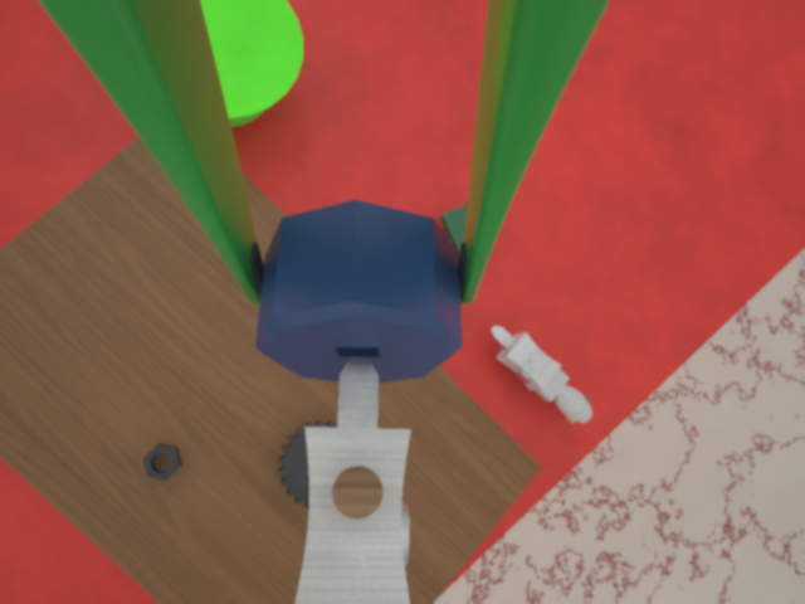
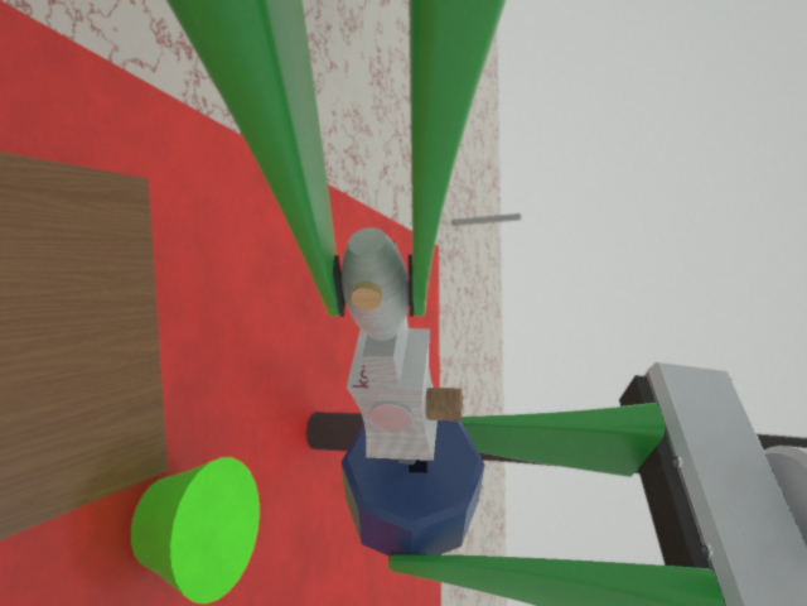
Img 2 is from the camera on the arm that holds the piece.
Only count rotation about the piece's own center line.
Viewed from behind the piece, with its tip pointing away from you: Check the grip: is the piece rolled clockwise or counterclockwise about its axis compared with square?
clockwise
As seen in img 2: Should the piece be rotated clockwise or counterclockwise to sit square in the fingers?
counterclockwise
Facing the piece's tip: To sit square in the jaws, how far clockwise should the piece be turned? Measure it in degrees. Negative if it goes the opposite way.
6
